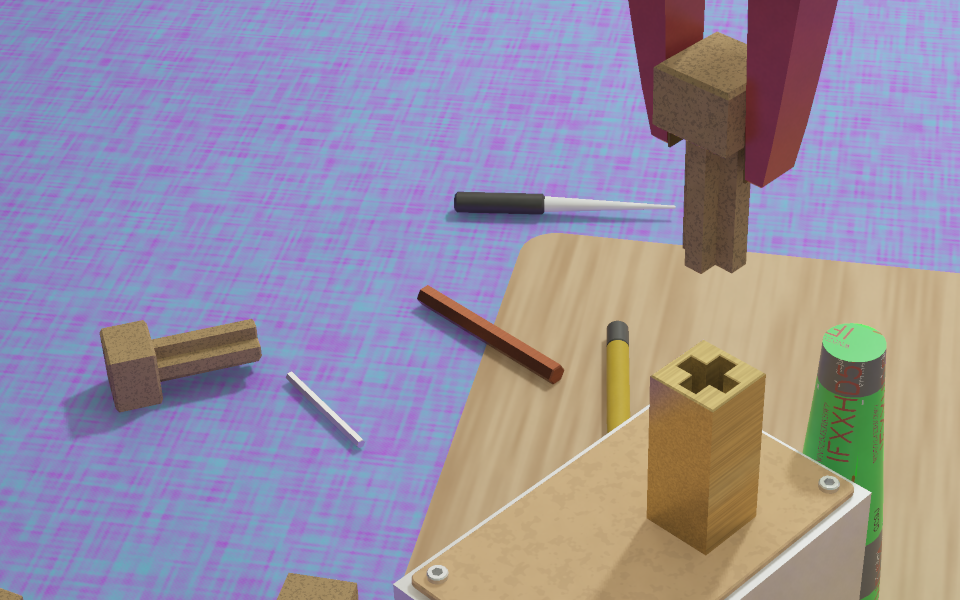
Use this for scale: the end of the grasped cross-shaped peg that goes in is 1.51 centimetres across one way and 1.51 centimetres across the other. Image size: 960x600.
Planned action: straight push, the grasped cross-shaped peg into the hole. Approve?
Yes. It's lined up and straight, so guide it straight in.
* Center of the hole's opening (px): [708, 373]
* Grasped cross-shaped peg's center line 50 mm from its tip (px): [721, 72]
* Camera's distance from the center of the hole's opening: 49.0 cm
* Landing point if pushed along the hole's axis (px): [708, 373]
